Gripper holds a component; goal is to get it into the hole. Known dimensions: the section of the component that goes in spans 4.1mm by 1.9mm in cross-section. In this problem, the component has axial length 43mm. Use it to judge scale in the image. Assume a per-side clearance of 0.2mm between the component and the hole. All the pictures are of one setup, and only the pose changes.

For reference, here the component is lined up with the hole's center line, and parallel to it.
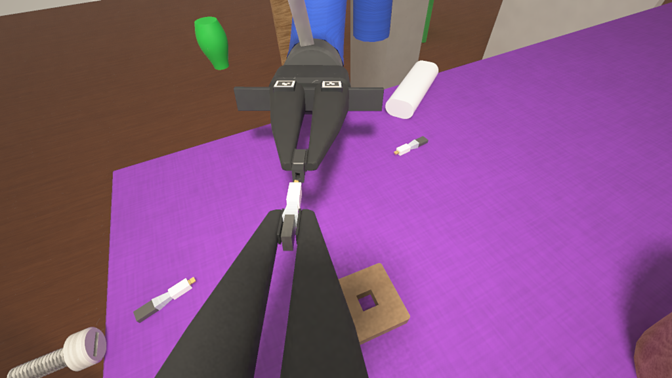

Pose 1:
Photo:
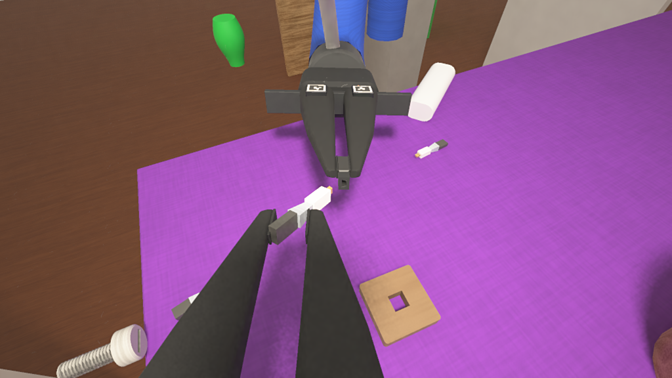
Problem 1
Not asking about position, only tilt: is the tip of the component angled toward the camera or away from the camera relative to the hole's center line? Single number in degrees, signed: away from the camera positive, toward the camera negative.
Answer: +8
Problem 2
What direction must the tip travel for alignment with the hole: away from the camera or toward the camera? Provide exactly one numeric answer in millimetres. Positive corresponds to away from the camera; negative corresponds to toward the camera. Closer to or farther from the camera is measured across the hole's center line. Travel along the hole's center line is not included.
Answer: +5
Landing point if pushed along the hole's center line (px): [330, 176]

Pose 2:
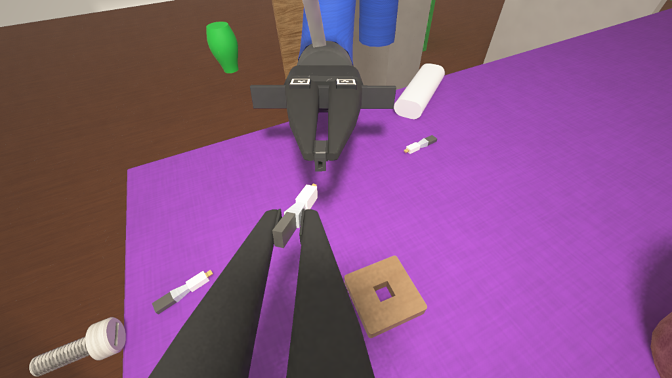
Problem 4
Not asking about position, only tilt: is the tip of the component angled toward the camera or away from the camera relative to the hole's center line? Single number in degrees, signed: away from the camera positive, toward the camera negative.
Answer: +2
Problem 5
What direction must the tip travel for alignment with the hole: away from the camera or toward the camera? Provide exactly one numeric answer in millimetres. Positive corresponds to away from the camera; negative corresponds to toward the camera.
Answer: -5
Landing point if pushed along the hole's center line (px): [316, 172]

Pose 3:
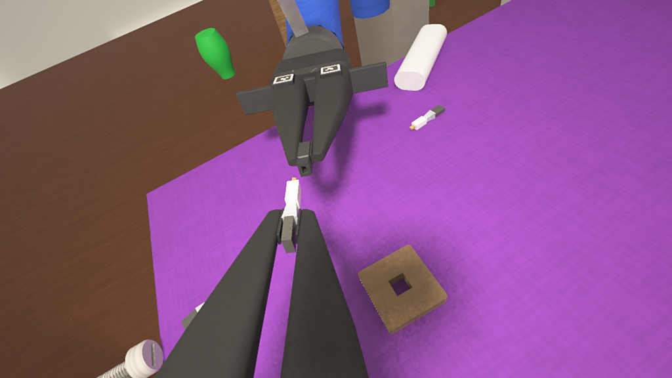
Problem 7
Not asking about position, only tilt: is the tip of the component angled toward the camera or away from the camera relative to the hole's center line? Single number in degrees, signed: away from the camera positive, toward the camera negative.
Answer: -3
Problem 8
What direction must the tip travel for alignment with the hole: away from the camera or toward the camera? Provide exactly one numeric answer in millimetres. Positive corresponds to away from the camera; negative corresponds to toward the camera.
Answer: -3
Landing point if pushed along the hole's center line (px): [295, 174]

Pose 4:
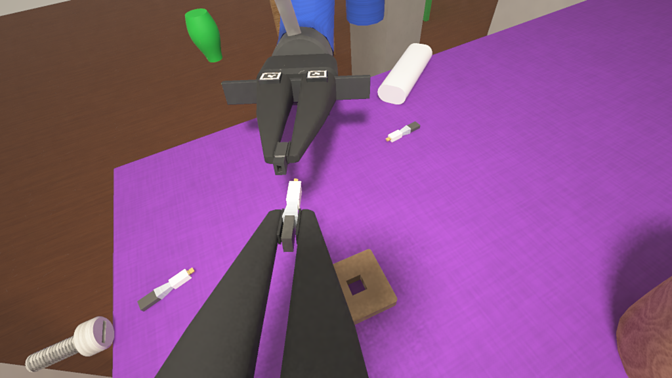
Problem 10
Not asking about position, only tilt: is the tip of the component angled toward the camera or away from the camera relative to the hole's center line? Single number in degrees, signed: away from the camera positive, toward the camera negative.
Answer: 0
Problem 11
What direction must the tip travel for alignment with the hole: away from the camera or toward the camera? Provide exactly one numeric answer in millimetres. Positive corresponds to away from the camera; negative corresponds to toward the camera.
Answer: +4
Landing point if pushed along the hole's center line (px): [298, 166]

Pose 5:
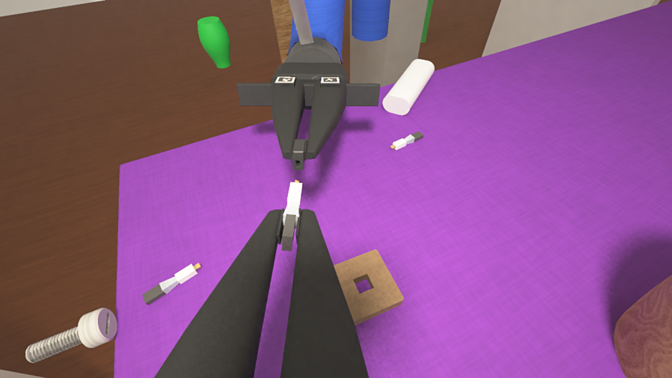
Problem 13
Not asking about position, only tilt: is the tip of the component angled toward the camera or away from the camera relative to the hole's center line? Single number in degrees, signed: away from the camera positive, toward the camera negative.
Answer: 0
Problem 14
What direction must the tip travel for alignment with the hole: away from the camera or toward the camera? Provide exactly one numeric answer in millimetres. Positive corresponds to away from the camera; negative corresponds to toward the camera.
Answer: +1
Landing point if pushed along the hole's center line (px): [300, 162]

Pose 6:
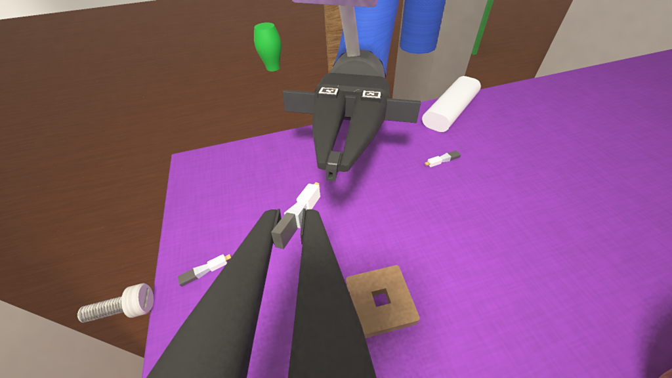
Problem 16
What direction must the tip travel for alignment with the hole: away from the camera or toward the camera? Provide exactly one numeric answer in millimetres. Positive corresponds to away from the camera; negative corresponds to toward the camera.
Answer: +8
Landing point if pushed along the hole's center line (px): [325, 161]

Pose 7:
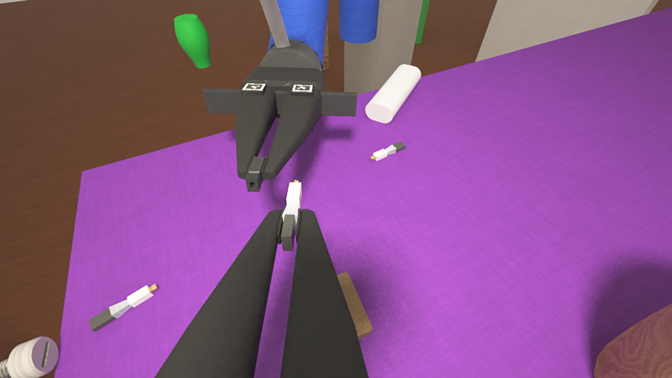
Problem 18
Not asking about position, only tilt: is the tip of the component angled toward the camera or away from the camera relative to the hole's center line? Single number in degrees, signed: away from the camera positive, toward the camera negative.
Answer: 0
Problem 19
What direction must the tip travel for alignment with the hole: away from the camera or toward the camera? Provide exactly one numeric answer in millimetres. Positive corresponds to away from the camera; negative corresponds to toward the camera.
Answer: +9
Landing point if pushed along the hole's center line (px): [296, 182]
